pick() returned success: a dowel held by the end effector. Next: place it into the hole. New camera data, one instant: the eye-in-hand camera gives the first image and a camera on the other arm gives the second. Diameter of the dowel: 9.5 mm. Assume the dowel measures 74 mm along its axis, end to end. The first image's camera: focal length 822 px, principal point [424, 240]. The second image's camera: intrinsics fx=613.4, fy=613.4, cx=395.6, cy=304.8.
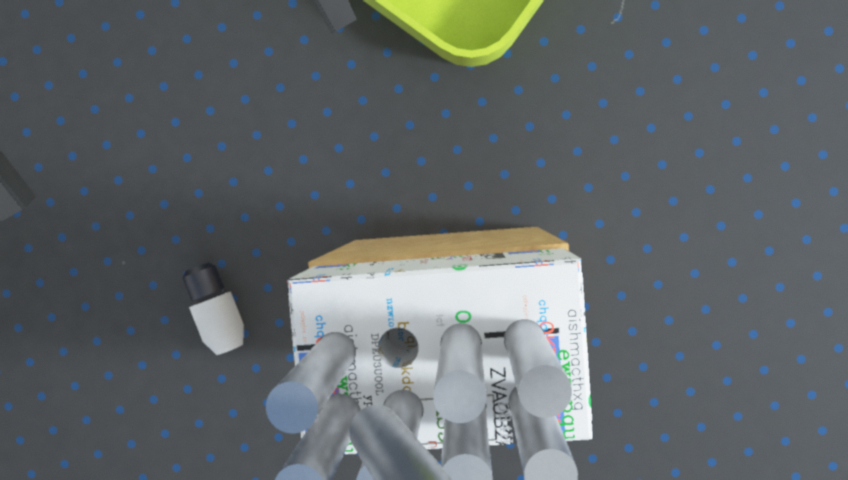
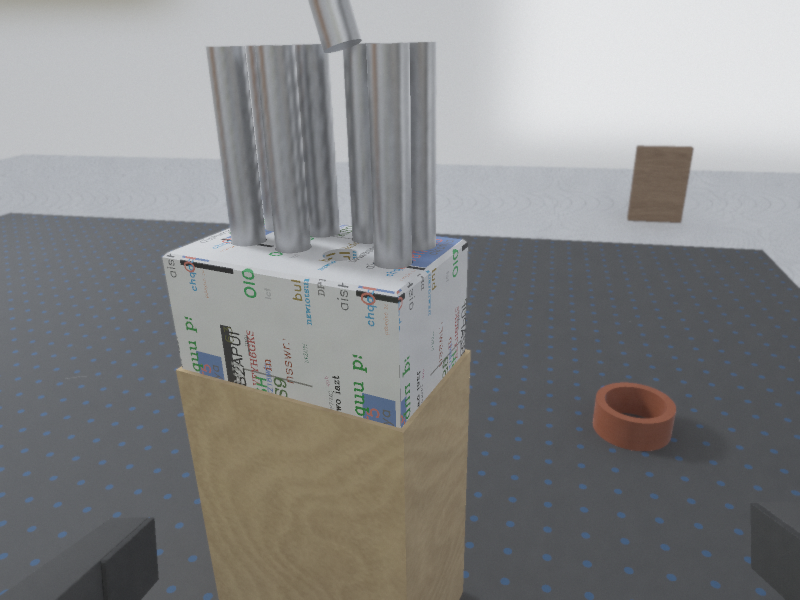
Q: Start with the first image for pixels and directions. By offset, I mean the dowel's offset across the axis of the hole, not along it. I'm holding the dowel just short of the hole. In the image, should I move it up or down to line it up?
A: up
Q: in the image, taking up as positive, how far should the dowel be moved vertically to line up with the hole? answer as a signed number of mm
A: +5.4 mm
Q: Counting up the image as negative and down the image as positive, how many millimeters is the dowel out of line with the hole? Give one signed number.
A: +5.4 mm
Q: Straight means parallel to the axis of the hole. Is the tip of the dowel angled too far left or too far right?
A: Too far left
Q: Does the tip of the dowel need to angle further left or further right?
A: Further right
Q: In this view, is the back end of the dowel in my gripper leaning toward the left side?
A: No
